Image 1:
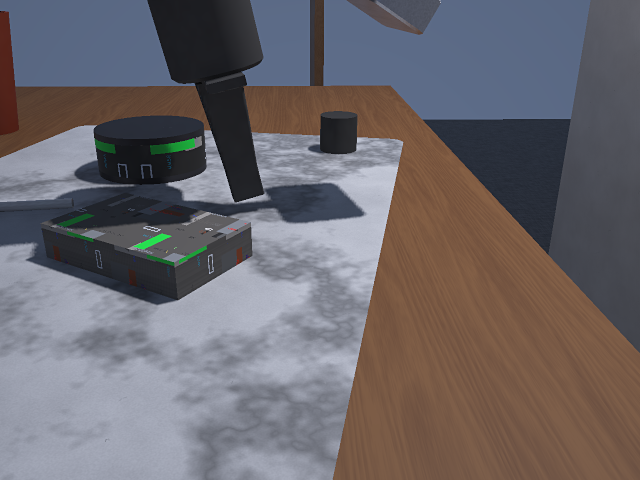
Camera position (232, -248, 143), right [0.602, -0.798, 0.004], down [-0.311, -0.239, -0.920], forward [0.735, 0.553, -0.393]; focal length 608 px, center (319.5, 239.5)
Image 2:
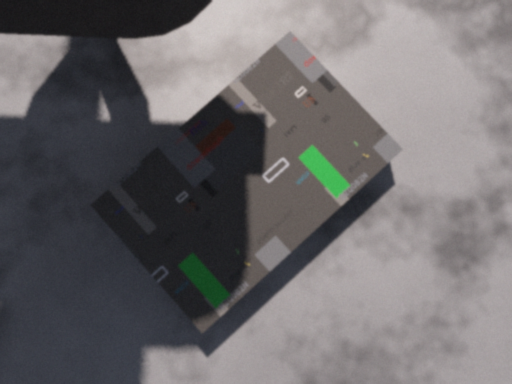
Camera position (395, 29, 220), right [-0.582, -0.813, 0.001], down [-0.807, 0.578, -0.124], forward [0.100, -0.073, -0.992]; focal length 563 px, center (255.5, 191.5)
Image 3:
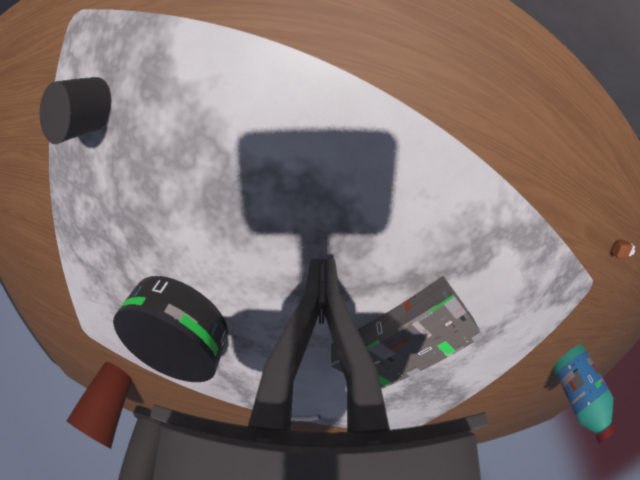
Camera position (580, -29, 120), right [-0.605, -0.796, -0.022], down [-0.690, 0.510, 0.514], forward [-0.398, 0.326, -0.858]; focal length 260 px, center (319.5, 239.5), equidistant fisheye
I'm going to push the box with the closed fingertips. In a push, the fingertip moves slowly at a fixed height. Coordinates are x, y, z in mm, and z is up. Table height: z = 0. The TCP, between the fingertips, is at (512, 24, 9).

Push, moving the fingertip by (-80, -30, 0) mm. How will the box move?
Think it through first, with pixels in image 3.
The push goes from (322, 271) to (427, 323).
In image 3, it goes mostly right.
The center of mass is at (407, 343).
The push's line passes above the center of mass.
Pushing right, above the center of mass, turns it clockwise.
Answer: It slides, and turns clockwise by about 30° (seen from above).
